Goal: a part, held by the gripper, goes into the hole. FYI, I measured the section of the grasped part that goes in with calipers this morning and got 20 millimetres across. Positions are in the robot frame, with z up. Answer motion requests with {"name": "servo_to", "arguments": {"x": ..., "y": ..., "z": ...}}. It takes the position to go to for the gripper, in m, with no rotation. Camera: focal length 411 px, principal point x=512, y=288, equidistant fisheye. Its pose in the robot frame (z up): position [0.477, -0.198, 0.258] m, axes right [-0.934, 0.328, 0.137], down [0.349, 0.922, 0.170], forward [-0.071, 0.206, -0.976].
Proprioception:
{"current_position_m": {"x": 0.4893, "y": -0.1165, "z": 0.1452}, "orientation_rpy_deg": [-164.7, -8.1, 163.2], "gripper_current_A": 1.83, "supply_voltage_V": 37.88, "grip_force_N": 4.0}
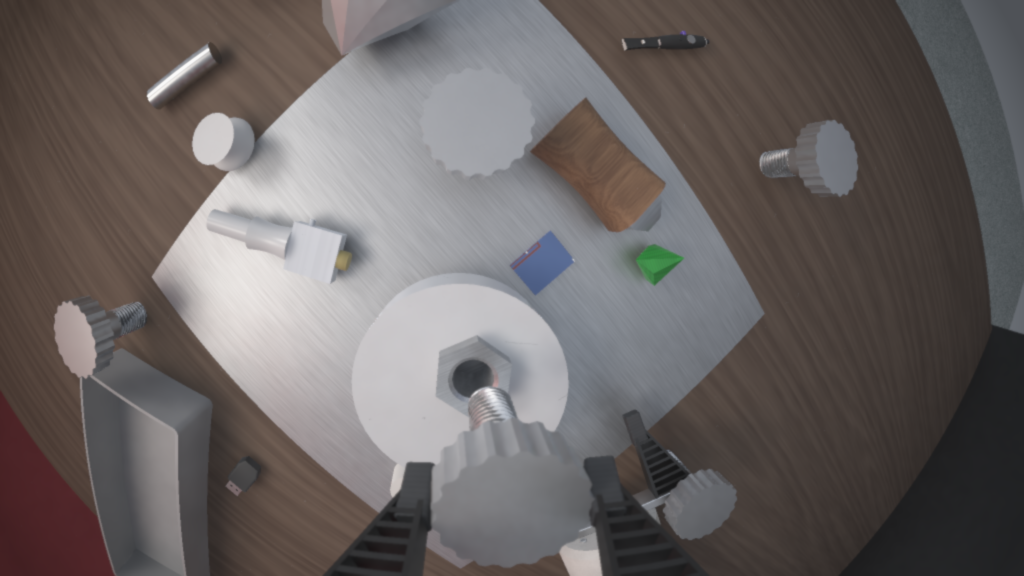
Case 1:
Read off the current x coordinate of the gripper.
0.4893 m
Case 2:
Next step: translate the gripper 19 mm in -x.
{"name": "servo_to", "arguments": {"x": 0.4703, "y": -0.1165, "z": 0.1452}}
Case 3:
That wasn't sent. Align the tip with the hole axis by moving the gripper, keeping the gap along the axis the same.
{"name": "servo_to", "arguments": {"x": 0.4946, "y": -0.1189, "z": 0.1452}}
